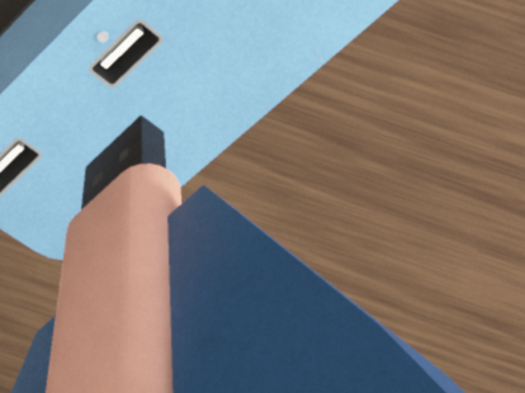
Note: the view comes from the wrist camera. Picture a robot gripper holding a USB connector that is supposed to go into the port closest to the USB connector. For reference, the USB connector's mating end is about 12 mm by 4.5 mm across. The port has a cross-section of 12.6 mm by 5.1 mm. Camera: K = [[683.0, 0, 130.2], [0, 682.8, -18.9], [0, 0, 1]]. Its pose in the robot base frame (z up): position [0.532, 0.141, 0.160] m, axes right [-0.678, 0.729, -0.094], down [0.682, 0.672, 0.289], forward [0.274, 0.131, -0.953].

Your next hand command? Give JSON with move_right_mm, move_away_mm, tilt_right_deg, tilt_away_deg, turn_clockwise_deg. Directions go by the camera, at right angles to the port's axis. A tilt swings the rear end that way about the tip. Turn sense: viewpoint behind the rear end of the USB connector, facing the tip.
{"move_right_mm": 0.8, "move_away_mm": -0.2, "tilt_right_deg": 2, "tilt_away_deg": 0, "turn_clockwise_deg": 1}
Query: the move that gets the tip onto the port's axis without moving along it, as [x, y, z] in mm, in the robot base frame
[-0.7, 0.4, -0.1]
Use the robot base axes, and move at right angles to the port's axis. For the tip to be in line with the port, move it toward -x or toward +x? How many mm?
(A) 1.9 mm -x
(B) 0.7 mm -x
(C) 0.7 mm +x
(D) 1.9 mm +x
B
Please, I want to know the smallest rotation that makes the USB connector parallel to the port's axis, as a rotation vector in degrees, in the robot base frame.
[-2, -1, 0]
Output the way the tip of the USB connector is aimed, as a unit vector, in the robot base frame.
[-0.02, -0.14, -0.99]
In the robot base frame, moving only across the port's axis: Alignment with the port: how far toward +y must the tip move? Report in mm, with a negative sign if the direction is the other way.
0.4
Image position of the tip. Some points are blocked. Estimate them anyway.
[124, 149]
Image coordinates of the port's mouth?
[125, 54]
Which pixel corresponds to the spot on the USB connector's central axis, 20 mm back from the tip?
[121, 258]
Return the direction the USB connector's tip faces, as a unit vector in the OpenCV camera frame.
[0.01, -0.39, 0.92]
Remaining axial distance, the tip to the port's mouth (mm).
26.5 mm
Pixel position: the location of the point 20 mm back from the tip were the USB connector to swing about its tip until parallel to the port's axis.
[128, 259]
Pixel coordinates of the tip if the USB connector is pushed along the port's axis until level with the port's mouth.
[121, 55]
